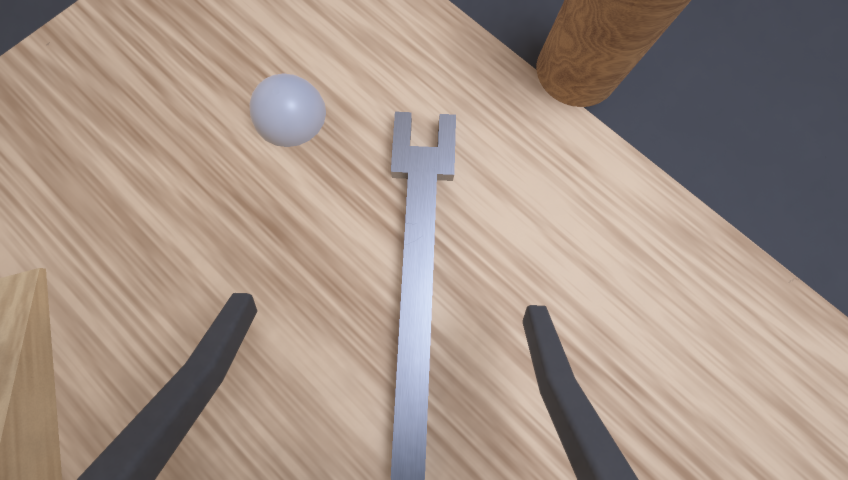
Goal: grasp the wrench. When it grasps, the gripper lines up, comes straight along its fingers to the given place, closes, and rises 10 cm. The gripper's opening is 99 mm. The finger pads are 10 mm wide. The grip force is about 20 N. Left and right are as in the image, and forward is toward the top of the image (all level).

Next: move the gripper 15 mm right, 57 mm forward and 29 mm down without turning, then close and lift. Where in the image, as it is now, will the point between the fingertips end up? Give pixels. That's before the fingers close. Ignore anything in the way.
(429, 190)

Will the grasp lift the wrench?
Yes.

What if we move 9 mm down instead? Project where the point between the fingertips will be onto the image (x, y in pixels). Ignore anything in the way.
(391, 309)

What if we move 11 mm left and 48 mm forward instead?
(365, 186)
